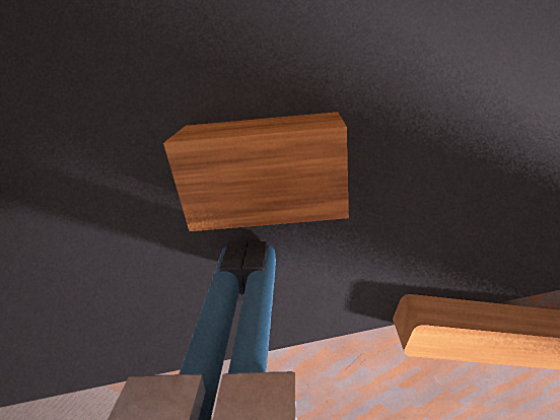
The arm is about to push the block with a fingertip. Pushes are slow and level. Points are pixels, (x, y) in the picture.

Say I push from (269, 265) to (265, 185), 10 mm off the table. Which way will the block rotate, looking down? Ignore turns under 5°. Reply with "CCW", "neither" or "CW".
neither
